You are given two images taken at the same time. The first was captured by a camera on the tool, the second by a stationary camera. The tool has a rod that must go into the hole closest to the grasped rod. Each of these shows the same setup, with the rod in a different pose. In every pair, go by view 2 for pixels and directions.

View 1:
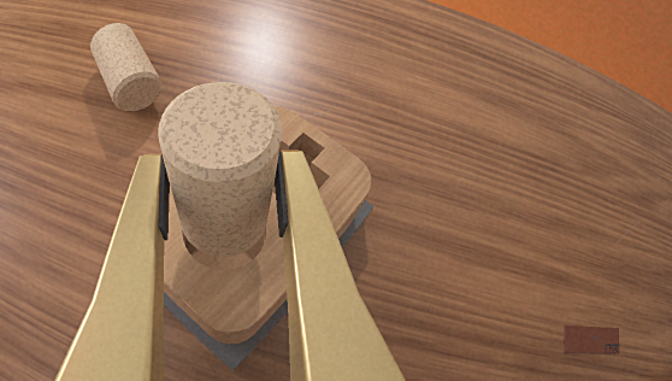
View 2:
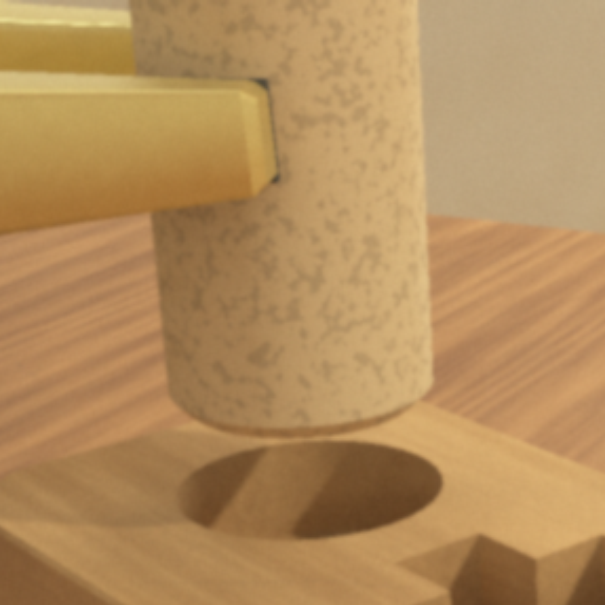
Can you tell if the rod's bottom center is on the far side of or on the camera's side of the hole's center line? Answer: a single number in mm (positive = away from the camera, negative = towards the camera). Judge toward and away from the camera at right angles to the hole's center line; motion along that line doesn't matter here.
0.0
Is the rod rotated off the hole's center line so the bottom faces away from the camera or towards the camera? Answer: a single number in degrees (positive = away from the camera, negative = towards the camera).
0
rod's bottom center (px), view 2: [303, 400]
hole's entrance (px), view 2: [310, 486]
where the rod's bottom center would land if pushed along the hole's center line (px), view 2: [310, 486]
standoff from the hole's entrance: 10.4 mm

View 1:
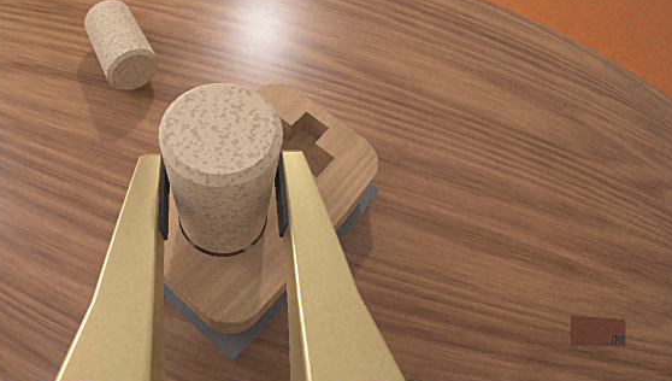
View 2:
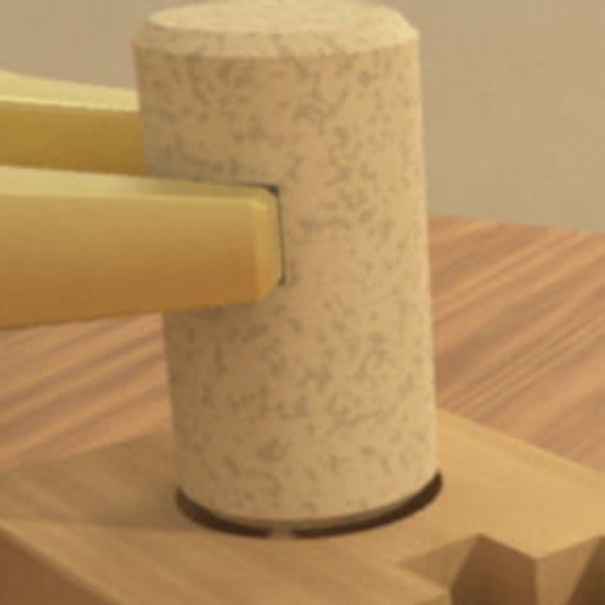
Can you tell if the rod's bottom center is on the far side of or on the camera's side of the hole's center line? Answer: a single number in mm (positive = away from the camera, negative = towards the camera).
0.0
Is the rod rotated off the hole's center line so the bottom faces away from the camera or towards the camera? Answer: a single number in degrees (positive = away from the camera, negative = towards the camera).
0
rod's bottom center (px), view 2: [310, 485]
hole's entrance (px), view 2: [310, 486]
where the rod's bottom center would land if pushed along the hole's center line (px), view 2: [310, 486]
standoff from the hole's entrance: 0.1 mm
